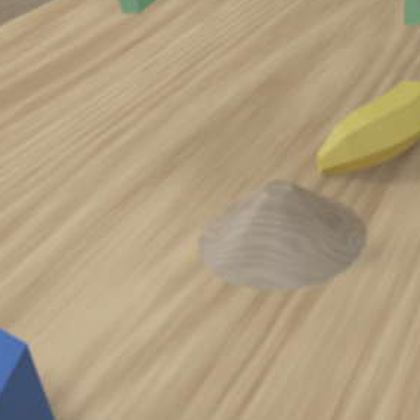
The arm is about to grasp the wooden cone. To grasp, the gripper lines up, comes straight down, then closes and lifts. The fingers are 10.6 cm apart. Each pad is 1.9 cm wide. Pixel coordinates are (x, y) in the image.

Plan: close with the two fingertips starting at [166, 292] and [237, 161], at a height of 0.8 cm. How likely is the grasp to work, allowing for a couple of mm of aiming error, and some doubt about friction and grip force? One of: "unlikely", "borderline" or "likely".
unlikely
